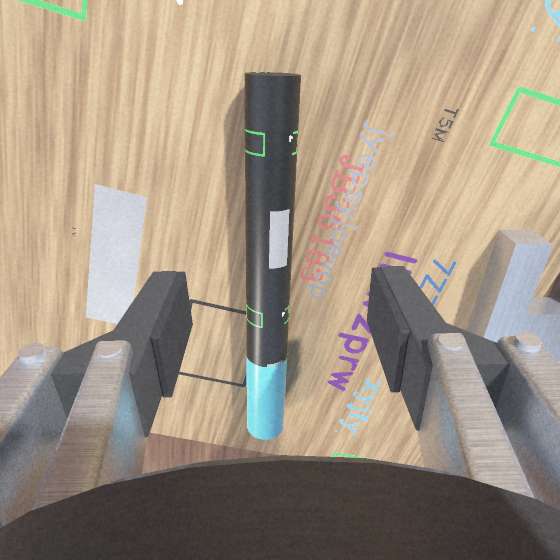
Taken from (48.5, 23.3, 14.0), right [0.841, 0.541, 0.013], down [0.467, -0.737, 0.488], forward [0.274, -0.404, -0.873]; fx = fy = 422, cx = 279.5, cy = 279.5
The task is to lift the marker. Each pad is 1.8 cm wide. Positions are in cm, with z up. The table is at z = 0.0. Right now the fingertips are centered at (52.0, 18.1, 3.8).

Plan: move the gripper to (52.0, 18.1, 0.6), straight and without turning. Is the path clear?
Yes

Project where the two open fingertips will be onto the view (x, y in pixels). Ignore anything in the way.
(205, 250) and (350, 247)
